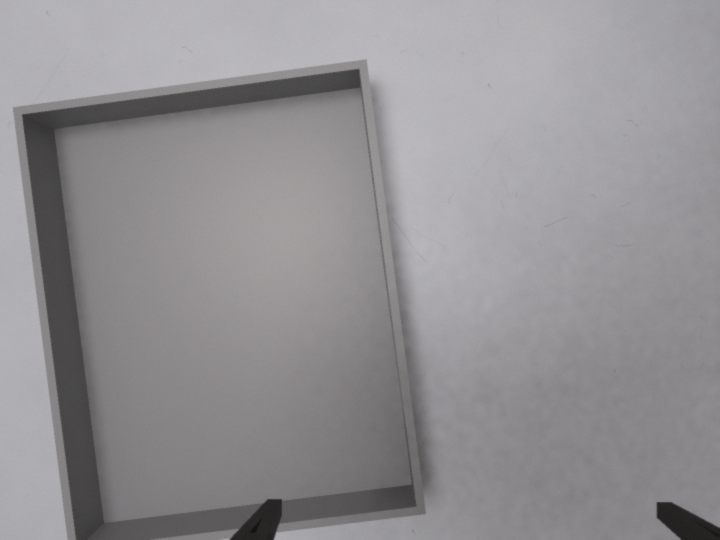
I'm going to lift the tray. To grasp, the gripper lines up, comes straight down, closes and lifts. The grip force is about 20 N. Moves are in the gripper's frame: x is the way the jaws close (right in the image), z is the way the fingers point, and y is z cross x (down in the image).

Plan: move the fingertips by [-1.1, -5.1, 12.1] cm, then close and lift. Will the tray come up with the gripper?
Yes

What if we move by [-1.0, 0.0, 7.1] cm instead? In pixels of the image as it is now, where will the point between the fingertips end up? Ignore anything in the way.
[405, 422]

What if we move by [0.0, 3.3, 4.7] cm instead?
[440, 537]
